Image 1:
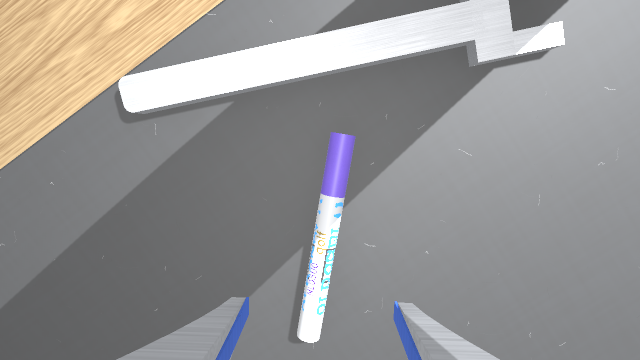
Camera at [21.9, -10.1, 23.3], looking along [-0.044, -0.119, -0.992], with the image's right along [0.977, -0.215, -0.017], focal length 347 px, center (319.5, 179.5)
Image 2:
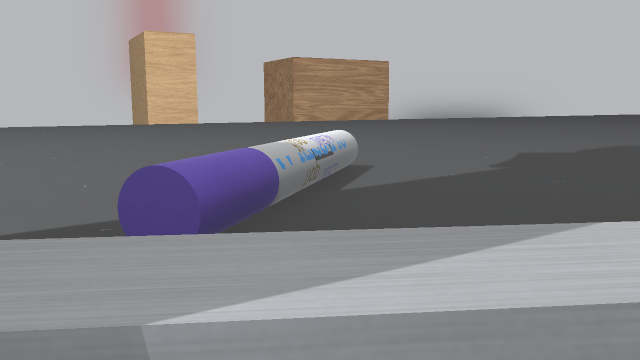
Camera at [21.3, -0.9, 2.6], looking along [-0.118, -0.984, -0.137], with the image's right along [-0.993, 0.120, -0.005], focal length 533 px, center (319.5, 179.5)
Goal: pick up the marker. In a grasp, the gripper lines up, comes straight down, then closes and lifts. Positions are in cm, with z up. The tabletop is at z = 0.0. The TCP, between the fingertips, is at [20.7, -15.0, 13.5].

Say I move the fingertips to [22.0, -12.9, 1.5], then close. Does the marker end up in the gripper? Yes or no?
No

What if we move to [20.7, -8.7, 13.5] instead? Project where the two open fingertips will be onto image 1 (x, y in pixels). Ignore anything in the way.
[195, 95] and [350, 99]

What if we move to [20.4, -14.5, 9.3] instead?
[262, 247] and [365, 250]

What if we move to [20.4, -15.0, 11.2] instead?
[255, 276] and [373, 280]

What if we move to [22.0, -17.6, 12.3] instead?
[312, 352] and [438, 356]
